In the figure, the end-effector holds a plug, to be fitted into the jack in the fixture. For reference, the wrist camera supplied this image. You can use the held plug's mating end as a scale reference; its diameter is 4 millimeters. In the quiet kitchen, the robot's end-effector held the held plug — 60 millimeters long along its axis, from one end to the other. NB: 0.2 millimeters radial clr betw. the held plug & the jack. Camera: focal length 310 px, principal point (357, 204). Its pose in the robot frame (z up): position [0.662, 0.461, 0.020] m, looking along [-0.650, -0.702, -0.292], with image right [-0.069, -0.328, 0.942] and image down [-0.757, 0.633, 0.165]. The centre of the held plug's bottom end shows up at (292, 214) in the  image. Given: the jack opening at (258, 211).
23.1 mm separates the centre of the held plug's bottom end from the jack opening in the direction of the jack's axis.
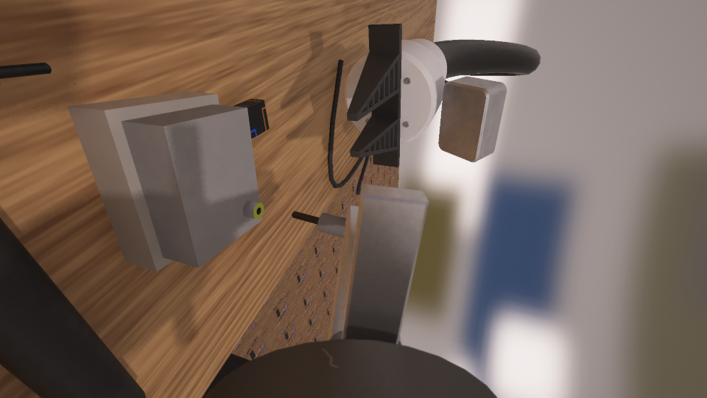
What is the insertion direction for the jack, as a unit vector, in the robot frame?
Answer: [0.00, 0.00, -1.00]

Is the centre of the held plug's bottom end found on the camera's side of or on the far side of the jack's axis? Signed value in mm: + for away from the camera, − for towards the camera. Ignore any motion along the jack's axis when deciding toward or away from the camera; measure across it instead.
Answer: -1.2

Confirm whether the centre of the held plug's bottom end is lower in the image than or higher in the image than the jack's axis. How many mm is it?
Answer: Higher, 2.1 mm

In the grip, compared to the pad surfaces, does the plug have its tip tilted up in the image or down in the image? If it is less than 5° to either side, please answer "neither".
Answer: neither

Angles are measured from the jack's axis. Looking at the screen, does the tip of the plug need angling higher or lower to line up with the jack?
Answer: Lower

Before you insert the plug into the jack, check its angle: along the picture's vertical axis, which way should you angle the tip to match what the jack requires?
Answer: Down

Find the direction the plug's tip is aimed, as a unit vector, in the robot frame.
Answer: [0.06, -0.02, -1.00]

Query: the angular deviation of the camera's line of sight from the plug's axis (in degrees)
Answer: 64°

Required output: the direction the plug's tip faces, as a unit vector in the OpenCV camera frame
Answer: [-0.94, -0.23, 0.27]

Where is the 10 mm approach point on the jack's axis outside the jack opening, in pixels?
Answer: (273, 213)

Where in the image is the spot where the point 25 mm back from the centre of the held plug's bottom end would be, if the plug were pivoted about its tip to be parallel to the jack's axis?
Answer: (333, 222)

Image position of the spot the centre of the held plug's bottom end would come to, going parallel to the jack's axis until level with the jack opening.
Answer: (258, 207)
